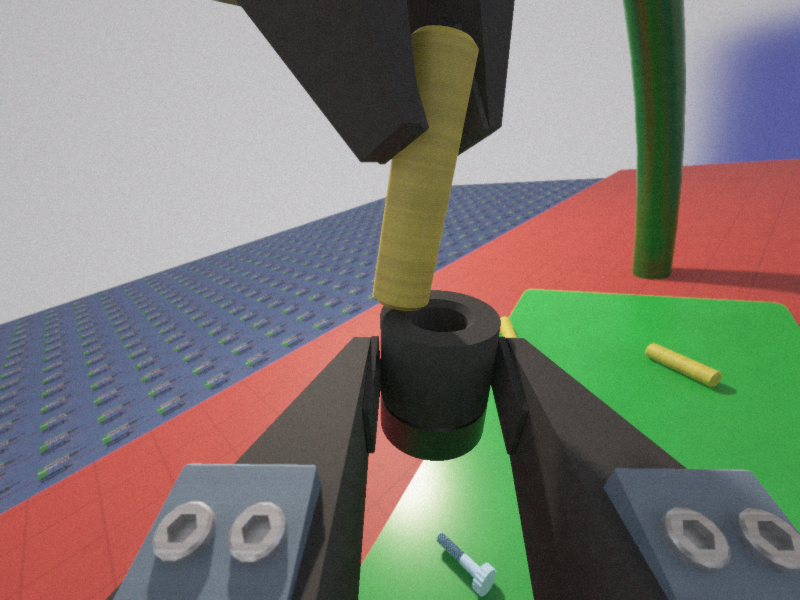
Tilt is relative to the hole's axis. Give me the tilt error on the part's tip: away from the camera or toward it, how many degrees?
Toward the camera, 6.5°
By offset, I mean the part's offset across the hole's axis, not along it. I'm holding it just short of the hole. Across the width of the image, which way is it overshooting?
To the left.
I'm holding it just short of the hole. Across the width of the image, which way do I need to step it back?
To the right.
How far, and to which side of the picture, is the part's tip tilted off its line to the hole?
7.5° to the left
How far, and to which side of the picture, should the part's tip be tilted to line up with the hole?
7.5° to the right
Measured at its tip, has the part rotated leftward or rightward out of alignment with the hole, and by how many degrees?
Leftward, 7.5°
